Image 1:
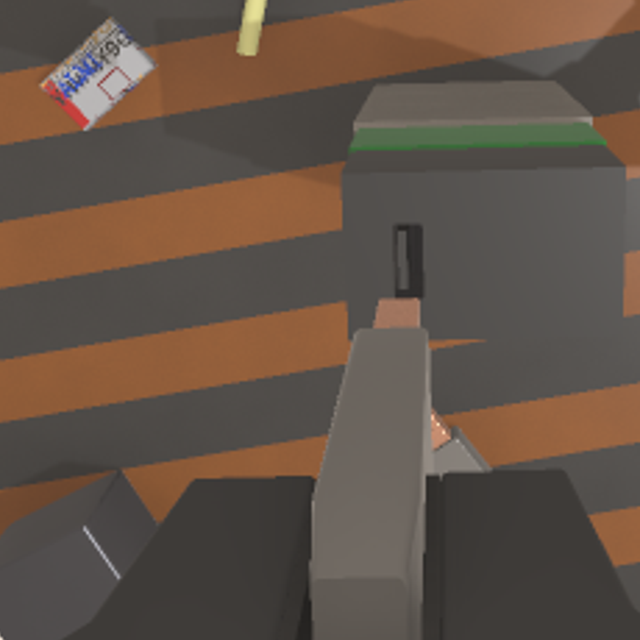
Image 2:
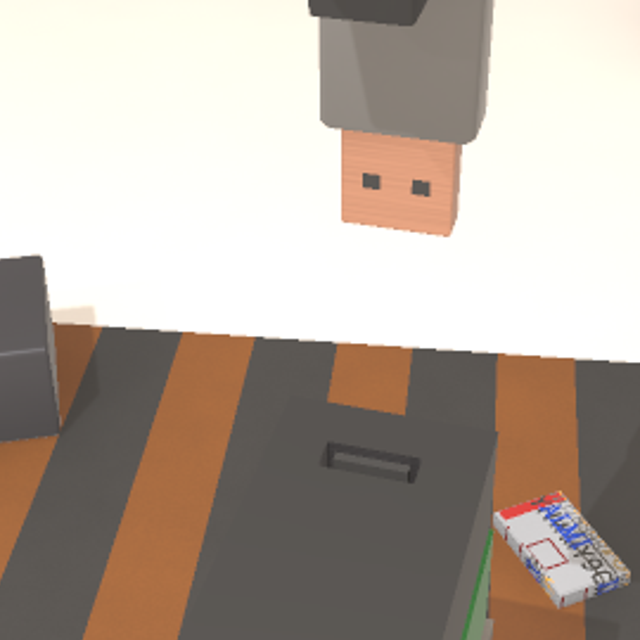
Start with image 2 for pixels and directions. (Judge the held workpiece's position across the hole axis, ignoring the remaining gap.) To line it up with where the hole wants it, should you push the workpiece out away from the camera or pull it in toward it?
Push out
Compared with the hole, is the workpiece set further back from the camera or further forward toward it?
Further forward
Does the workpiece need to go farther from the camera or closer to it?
Farther from the camera, by 1.3 mm.
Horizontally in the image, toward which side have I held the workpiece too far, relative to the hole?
The right.
